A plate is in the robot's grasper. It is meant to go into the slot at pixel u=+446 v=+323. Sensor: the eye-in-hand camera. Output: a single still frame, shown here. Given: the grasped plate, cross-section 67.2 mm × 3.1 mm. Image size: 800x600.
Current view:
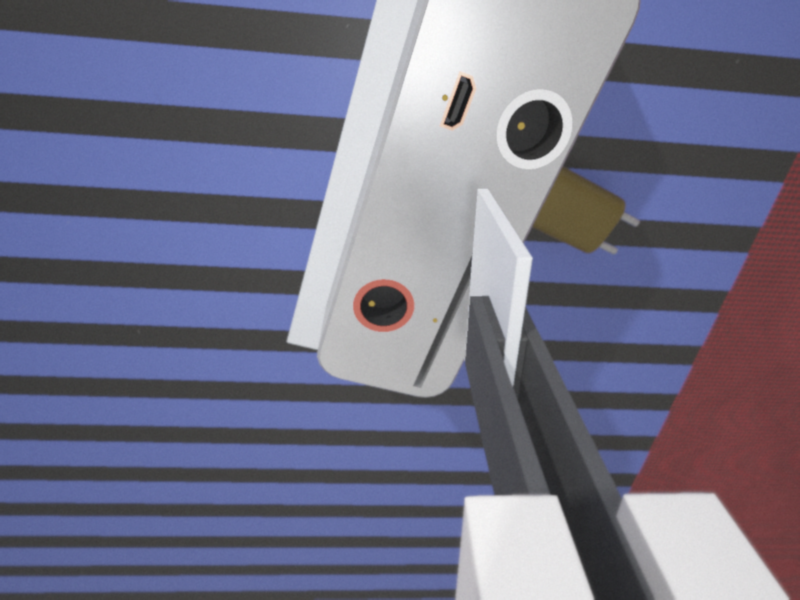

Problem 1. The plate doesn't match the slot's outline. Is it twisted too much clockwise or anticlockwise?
anticlockwise
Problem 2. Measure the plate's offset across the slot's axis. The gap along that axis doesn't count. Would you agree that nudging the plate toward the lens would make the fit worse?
Yes
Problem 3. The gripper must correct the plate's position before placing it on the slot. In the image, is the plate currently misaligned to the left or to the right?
To the right
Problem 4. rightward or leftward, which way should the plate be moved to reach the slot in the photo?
leftward
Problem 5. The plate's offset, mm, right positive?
14 mm
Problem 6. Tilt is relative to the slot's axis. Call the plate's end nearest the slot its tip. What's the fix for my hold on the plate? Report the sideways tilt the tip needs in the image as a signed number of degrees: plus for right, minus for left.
-2°
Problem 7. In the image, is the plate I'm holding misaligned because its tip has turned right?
Yes
